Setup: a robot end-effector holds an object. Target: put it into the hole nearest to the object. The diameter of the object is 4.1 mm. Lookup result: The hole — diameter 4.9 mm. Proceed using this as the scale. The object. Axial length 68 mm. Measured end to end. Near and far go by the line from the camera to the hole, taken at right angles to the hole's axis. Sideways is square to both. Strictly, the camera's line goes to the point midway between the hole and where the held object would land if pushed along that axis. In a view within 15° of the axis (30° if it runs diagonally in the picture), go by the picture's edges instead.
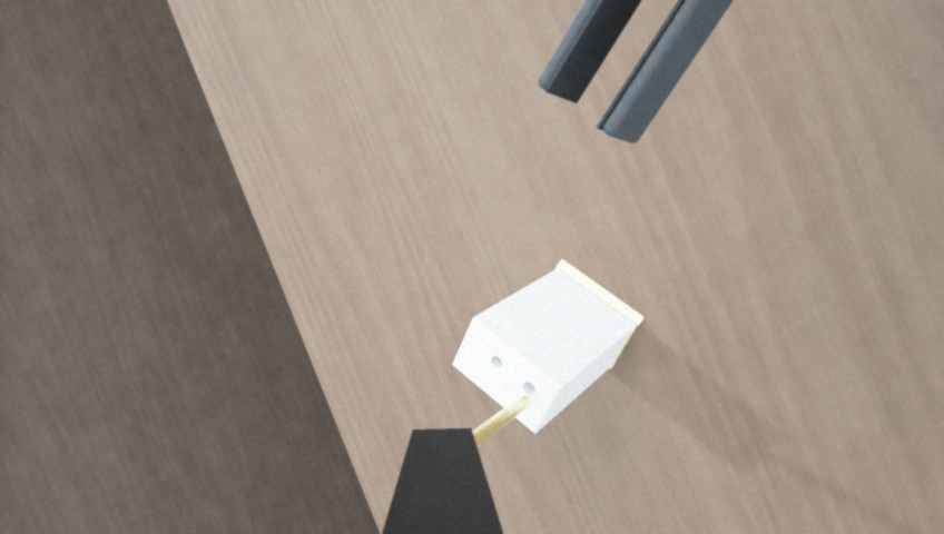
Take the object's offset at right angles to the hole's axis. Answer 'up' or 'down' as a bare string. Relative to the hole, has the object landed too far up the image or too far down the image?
down

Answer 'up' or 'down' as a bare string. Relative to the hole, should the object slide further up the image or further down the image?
up

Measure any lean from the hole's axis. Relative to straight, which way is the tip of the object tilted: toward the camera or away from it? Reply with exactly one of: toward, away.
away

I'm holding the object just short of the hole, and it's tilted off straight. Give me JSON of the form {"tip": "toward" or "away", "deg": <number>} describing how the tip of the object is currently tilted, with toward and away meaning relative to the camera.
{"tip": "away", "deg": 15}
